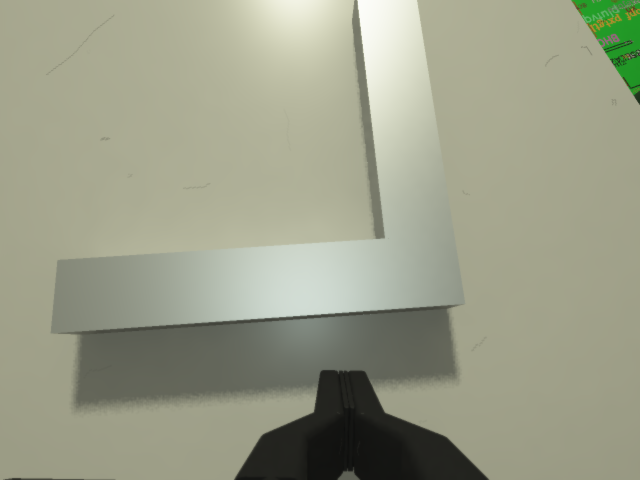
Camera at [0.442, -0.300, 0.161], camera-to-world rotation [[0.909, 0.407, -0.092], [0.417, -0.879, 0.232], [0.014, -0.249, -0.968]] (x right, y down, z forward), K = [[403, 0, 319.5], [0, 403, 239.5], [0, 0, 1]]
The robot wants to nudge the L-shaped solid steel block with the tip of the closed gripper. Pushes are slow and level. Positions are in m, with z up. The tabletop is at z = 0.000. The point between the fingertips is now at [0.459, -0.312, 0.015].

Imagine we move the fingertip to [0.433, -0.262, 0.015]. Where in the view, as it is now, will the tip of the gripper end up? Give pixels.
[335, 238]

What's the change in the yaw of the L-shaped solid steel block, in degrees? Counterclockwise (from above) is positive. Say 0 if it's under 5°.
0

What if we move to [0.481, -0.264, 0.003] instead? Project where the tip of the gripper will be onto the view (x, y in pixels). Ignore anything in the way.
[441, 300]
